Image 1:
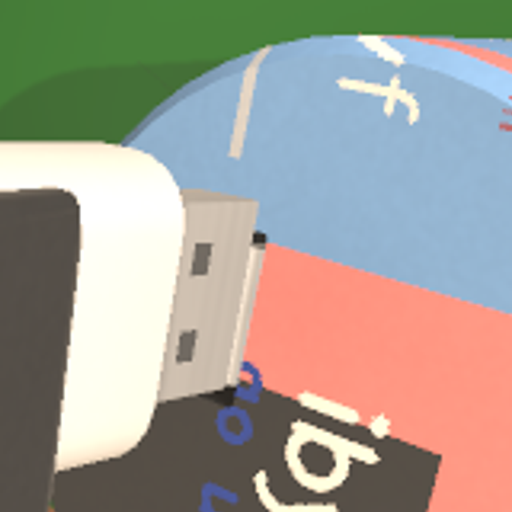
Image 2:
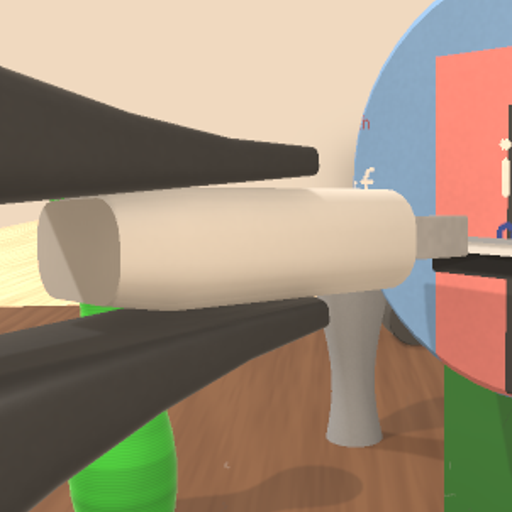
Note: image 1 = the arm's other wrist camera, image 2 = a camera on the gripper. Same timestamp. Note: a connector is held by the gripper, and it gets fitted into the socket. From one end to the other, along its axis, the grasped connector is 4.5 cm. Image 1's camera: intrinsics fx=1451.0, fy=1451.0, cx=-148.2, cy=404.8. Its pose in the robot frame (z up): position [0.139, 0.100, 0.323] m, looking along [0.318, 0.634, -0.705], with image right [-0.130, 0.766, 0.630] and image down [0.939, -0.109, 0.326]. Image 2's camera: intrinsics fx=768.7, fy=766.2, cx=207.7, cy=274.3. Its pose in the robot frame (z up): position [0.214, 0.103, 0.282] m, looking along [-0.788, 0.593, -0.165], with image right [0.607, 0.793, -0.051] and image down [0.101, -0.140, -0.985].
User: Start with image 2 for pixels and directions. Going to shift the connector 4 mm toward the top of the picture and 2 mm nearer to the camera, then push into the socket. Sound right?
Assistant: No. That move goes the wrong way. Tilt the connector's rear end 5.1° toward the bottom of the picture, pivoting on its tip. Roll it 3.1° clockwise, as seen from its rear end. Shift the connector 4 mm toward the bottom of the picture and 2 mm nearer to the camera. Then push it straight in.
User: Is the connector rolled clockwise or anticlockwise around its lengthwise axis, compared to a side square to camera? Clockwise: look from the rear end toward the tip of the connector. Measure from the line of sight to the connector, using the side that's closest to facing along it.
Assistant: clockwise
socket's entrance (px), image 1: [221, 313]
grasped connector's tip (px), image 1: [212, 289]
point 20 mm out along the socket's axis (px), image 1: [14, 348]
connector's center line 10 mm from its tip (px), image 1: [120, 300]
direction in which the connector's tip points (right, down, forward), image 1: [0.71, -0.12, 0.69]
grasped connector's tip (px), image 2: [424, 235]
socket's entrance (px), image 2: [476, 256]
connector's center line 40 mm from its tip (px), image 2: [123, 248]
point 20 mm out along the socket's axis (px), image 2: [367, 281]
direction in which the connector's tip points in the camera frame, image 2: [0.80, -0.06, 0.59]
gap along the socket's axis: 6 mm
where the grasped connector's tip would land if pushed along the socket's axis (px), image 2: [453, 229]
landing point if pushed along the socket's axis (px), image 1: [267, 281]
